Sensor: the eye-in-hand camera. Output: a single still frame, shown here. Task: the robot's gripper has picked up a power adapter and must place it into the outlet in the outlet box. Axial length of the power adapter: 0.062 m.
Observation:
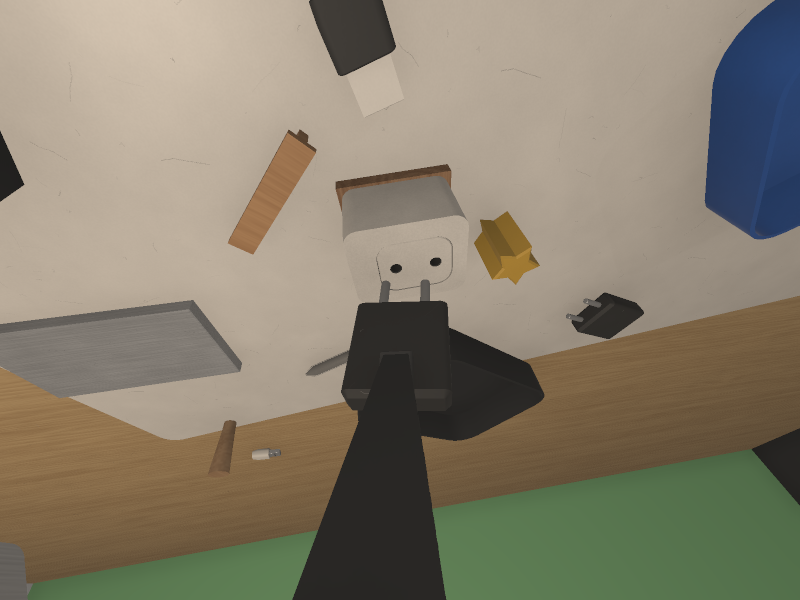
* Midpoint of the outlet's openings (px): [416, 265]
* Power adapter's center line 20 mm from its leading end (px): [403, 314]
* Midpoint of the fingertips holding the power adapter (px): [400, 371]
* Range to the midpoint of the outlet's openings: 14.9 cm
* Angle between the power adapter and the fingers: 2.5°
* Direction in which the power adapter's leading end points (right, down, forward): [0.04, -0.75, 0.66]
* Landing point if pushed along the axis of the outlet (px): [404, 279]
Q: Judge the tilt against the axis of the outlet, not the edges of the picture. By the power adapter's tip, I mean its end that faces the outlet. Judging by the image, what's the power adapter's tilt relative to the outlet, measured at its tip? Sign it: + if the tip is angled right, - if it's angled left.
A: 11.4°
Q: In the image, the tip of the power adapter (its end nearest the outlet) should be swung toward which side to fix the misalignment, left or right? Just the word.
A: left
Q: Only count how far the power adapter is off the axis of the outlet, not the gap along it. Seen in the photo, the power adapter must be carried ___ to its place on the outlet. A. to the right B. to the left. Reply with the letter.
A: A
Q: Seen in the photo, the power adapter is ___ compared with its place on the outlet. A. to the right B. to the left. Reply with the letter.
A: B
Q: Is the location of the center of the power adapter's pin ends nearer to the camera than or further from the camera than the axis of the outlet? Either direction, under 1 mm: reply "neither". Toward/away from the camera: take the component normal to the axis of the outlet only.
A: Further
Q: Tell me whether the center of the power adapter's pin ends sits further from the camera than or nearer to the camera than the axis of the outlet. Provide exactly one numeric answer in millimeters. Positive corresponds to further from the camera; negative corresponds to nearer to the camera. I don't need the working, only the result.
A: 6.9
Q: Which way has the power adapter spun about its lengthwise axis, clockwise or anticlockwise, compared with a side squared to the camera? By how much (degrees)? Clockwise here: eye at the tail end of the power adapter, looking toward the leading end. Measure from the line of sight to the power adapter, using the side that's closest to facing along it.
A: 8.3° anticlockwise
